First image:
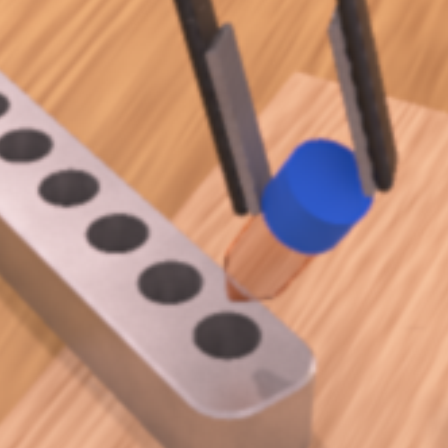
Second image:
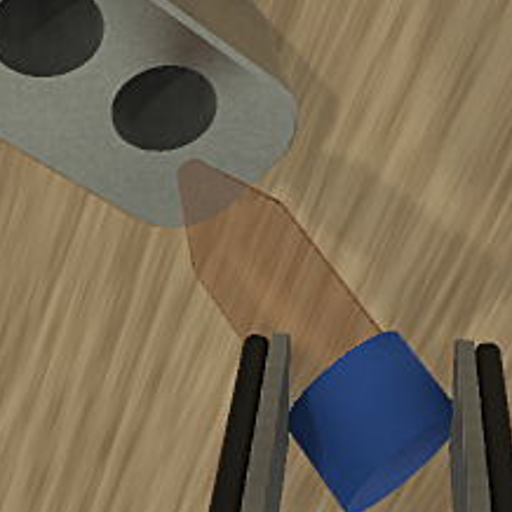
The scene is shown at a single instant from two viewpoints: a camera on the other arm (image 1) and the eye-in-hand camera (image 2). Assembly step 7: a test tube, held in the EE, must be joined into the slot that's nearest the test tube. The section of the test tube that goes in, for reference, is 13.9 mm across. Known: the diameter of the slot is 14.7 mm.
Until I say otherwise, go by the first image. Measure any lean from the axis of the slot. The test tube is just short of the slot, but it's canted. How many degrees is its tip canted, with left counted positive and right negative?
+21.1°
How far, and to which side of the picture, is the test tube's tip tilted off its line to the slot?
21.1° to the left
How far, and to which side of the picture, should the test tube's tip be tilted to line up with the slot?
21.1° to the right
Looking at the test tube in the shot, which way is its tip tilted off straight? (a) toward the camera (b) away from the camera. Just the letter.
b
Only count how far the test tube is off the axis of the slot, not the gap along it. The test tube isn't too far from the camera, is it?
No, it isn't.
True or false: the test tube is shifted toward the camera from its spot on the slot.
True
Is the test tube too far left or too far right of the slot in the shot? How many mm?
Right, 1.4 mm
